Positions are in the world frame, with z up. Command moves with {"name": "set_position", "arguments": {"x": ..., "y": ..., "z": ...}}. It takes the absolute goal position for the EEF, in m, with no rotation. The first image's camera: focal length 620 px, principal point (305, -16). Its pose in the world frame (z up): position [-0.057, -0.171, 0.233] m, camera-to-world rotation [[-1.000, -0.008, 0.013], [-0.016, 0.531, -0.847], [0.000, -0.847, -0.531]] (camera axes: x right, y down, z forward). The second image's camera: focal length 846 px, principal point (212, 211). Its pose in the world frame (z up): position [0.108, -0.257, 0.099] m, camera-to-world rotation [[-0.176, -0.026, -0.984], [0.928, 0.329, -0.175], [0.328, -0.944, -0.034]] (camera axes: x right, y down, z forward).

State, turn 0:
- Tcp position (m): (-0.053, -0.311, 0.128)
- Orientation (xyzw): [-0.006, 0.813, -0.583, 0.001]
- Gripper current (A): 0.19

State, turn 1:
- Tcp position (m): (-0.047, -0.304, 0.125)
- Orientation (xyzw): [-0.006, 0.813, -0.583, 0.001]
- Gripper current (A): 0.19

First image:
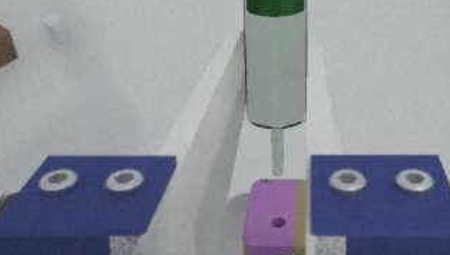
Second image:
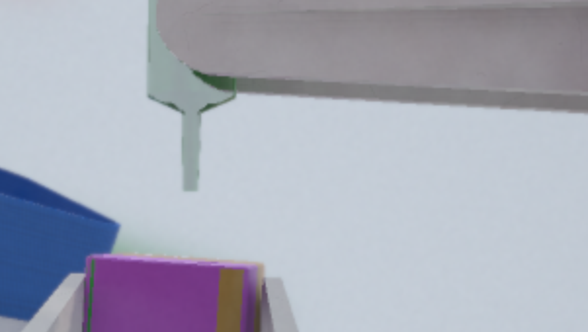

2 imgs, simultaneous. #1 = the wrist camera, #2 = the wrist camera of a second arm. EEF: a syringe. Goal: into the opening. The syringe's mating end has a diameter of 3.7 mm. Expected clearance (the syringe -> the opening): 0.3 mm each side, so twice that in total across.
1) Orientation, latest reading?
[-0.006, 0.813, -0.583, 0.001]

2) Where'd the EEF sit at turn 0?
(-0.053, -0.311, 0.128)

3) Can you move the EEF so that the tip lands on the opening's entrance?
{"name": "set_position", "arguments": {"x": -0.047, "y": -0.297, "z": 0.113}}
